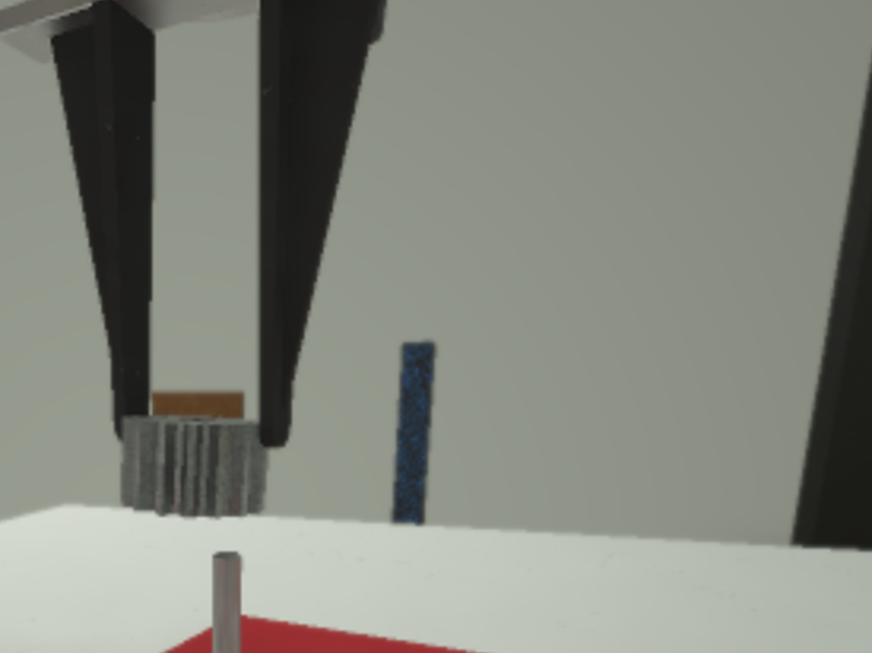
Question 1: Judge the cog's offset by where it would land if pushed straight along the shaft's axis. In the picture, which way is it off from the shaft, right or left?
left

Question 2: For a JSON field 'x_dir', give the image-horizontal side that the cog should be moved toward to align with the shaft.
right

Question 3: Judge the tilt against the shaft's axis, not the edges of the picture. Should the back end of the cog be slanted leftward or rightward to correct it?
It should be slanted leftward.

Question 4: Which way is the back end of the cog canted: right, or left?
It's canted right.

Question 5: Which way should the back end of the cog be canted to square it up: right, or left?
It should be canted left.
